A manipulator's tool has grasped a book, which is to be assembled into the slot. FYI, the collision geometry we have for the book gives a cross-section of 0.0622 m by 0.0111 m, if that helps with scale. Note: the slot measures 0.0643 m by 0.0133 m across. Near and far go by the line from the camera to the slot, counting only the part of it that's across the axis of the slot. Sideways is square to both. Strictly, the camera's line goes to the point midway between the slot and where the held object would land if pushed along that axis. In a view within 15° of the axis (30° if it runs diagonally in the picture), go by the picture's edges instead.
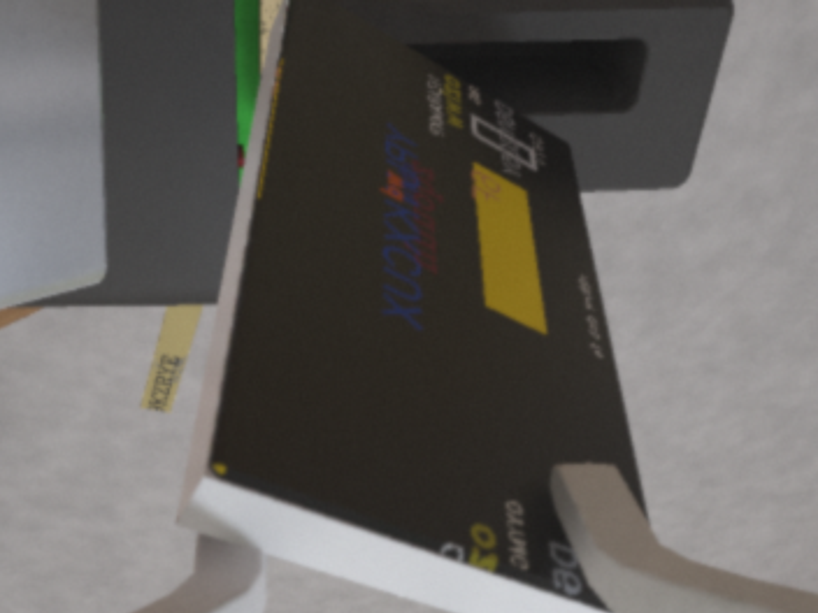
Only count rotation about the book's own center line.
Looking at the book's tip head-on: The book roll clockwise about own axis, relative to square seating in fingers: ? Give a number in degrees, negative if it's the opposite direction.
-27.6

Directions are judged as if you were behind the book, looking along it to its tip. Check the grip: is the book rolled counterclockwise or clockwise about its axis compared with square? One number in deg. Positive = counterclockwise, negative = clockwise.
-27.6

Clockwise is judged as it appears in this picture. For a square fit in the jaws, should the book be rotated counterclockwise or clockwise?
Counterclockwise
